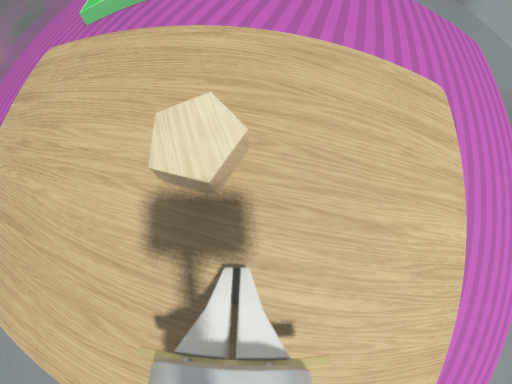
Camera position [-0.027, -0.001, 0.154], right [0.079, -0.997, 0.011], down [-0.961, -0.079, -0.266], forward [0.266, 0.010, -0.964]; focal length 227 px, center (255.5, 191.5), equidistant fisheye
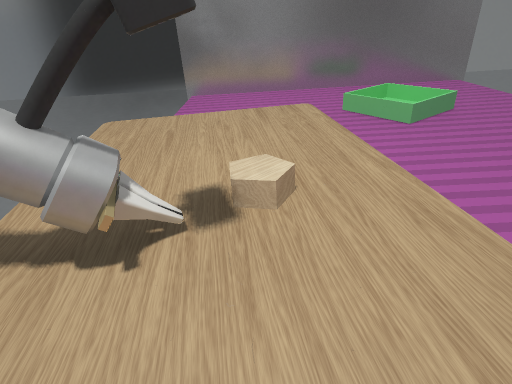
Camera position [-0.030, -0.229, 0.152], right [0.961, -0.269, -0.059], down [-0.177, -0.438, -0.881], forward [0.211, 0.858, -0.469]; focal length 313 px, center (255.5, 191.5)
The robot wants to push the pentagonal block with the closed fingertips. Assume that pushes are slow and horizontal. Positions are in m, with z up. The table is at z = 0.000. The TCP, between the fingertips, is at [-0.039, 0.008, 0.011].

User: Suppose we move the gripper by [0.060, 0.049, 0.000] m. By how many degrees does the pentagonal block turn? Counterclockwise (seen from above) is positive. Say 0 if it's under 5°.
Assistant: -13

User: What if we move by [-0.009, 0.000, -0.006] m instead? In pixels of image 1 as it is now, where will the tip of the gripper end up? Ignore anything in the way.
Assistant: [236, 281]

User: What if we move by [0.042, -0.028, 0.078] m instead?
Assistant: [320, 157]
